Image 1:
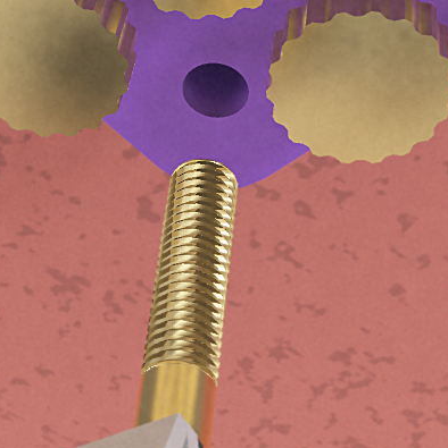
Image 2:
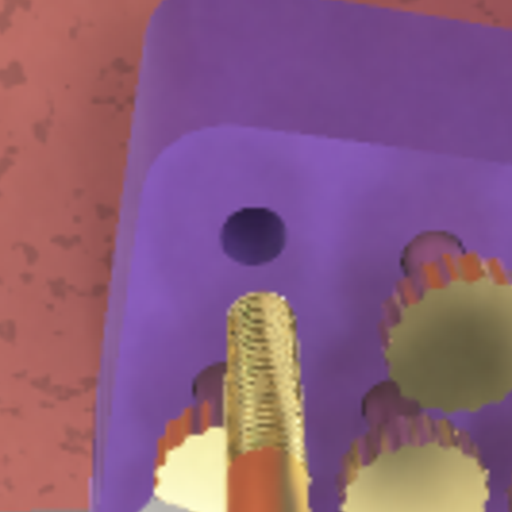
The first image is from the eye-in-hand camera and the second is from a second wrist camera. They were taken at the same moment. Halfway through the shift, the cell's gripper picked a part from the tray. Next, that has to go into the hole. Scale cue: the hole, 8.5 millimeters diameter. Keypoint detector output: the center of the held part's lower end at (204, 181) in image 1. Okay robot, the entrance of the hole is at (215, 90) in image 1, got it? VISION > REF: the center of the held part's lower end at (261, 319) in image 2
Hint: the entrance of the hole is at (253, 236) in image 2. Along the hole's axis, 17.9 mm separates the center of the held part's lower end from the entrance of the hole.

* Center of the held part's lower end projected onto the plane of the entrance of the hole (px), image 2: (250, 241)
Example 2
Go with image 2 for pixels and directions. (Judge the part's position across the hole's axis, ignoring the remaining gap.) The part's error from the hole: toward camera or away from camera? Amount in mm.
Away from camera, 0.7 mm.
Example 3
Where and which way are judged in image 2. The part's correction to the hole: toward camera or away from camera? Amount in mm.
Toward camera, 0.7 mm.
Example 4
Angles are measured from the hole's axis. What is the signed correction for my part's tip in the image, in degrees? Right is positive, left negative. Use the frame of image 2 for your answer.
-3°
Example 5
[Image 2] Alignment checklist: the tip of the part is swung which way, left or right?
right
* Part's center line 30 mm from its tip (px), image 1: (177, 391)
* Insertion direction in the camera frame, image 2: [-0.07, -0.57, 0.82]
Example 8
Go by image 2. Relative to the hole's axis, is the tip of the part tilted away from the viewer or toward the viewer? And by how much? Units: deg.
Away, 2°
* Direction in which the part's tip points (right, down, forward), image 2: [-0.02, -0.55, 0.83]
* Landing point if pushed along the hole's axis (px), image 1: (221, 88)
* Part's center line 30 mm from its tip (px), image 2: (266, 485)
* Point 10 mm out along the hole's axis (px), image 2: (259, 277)
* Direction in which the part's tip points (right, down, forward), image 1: [0.11, -0.77, 0.63]
